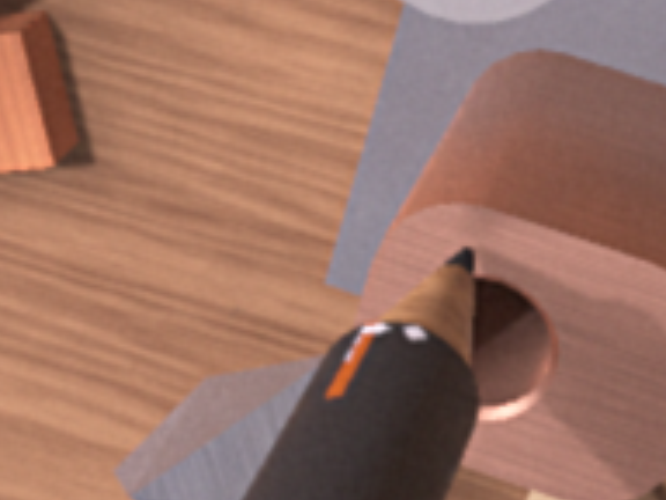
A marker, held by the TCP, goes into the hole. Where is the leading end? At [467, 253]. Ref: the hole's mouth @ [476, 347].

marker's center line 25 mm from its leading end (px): [420, 348]
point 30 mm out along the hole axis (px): [423, 470]
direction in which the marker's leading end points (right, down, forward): [0.33, -0.49, 0.81]
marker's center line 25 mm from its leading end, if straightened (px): [420, 348]
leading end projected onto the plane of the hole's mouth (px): [472, 243]
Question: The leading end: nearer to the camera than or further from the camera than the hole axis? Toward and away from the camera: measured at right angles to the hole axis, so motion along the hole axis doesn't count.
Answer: nearer
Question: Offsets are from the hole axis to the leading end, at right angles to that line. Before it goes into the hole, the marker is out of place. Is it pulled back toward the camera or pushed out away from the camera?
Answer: Pulled back
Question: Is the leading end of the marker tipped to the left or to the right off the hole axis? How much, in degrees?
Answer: 0 degrees
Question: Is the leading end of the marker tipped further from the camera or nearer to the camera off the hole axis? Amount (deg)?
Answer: 0 degrees
